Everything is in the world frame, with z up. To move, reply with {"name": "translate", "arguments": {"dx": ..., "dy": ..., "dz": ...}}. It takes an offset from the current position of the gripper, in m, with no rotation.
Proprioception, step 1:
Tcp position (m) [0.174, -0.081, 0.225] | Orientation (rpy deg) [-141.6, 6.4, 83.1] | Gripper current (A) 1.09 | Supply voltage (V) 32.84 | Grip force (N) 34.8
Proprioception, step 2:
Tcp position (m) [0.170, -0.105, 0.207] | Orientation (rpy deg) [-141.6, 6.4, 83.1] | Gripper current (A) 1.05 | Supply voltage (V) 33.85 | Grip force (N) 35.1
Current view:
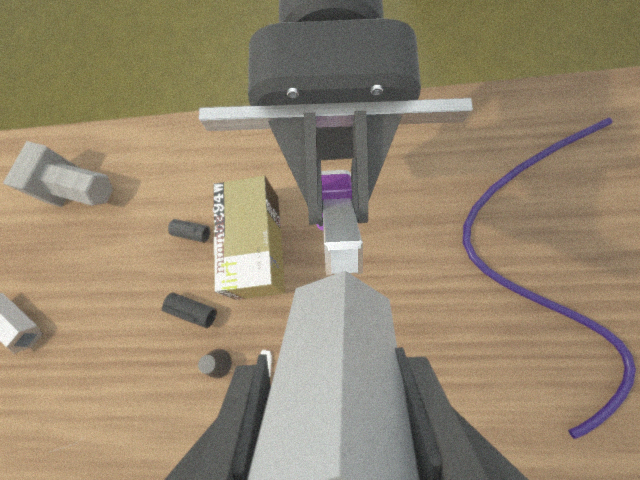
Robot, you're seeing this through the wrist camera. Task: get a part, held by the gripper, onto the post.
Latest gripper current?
1.05 A
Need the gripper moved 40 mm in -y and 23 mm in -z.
{"name": "translate", "arguments": {"dx": 0.000, "dy": -0.040, "dz": -0.023}}
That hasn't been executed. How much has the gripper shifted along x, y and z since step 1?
[-0.004, -0.024, -0.018]
